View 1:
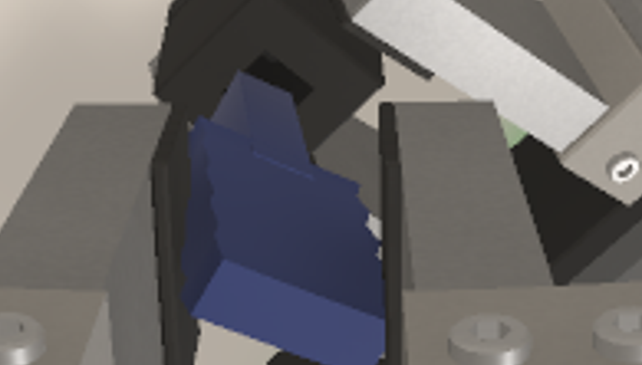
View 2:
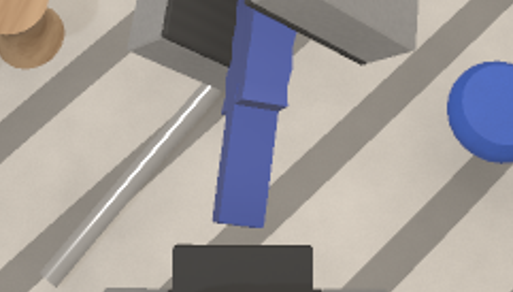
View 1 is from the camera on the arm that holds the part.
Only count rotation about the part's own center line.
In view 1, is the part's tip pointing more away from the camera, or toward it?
away

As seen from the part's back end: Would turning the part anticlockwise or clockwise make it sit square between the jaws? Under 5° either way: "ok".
anticlockwise

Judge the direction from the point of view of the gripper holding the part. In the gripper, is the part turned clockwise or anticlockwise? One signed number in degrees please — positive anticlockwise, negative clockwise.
-30

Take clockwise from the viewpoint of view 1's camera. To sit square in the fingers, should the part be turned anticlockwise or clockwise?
anticlockwise

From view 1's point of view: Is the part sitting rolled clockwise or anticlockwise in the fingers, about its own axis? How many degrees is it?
clockwise, 30°
